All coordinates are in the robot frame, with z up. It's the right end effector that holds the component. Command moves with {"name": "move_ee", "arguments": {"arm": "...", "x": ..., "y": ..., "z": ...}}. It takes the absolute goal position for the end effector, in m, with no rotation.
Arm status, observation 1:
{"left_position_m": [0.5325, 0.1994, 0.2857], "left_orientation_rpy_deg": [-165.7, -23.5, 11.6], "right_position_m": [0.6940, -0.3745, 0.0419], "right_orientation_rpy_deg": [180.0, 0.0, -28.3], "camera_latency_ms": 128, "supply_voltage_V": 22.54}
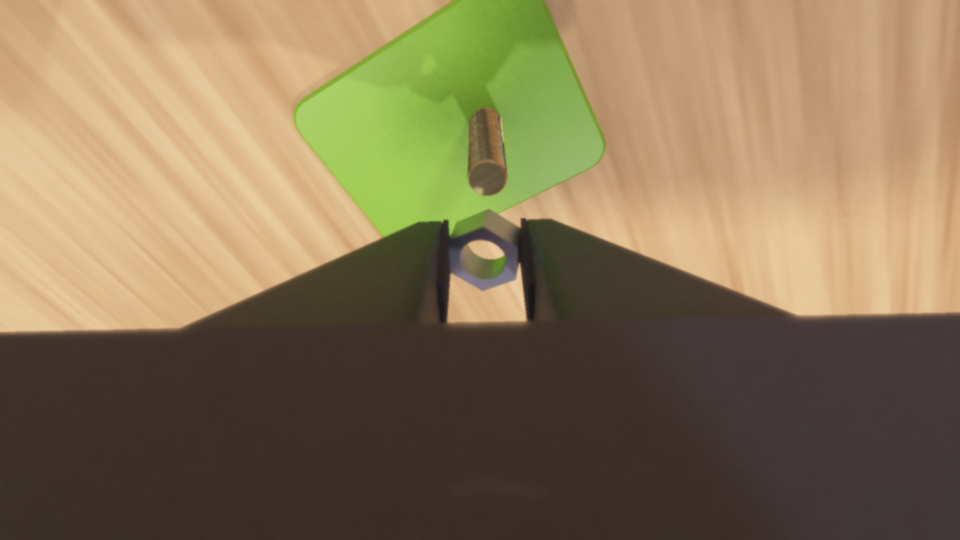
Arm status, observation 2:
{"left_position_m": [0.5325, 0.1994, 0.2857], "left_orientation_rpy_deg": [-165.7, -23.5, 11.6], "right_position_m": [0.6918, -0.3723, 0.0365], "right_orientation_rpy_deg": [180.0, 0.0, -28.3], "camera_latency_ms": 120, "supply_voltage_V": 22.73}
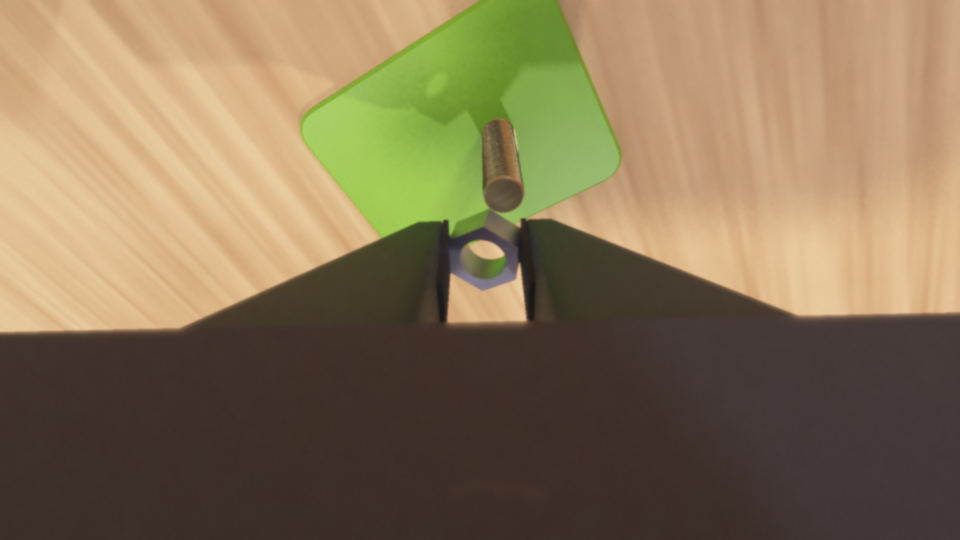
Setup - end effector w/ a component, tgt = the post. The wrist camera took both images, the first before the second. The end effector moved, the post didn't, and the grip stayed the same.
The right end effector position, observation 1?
[0.6940, -0.3745, 0.0419]
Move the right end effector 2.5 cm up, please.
{"name": "move_ee", "arguments": {"arm": "right", "x": 0.6918, "y": -0.3723, "z": 0.0615}}
